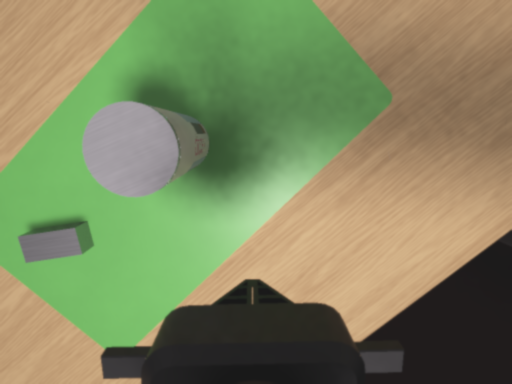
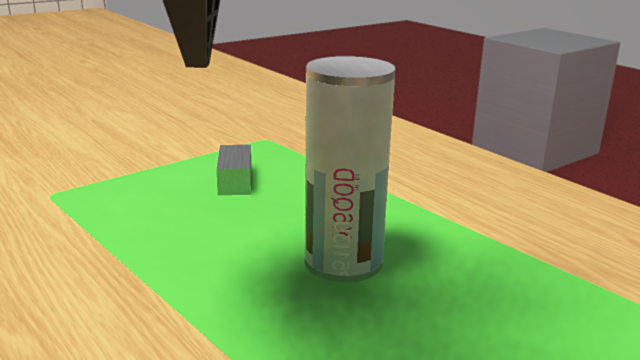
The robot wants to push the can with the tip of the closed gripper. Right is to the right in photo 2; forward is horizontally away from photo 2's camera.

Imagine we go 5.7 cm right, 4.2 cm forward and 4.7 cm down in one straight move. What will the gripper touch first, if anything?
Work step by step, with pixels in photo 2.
Path of the gripper's tip: (197, 65) to (311, 129)
Height above the table: 14.8 cm to 10.1 cm
After 7.2 cm, a finger hits the can at (312, 70).
Answer: The can
